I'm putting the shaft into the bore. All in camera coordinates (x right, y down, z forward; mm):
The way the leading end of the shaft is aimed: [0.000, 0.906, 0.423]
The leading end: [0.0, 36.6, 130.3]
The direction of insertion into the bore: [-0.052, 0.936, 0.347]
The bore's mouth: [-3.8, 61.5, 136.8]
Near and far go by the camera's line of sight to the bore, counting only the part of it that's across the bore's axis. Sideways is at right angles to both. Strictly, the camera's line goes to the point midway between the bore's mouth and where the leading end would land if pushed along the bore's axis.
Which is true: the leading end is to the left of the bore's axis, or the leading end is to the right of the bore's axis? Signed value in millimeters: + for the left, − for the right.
-2.3
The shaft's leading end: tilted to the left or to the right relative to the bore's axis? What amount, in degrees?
right, 3 degrees
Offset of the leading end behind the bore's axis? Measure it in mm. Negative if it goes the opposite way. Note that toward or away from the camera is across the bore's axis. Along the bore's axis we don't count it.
2.6
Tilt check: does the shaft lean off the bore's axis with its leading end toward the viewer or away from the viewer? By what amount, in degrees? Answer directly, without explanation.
away, 5 degrees
